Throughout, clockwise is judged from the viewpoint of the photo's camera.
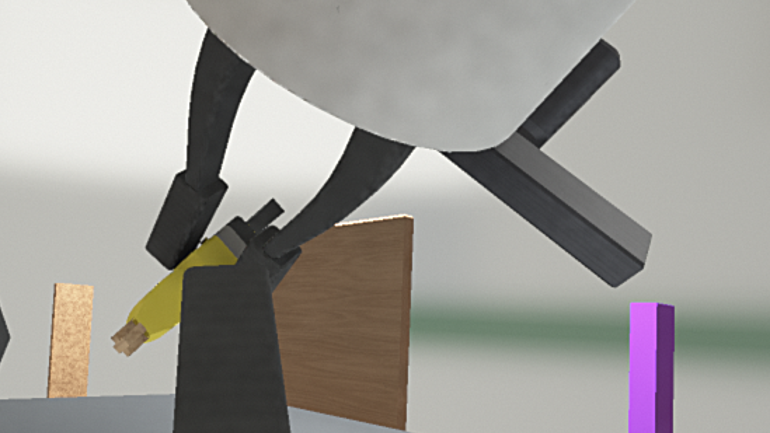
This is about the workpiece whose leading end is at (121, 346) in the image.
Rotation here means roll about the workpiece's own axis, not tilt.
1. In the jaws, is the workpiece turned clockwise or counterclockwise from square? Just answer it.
clockwise
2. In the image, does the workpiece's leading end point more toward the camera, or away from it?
toward
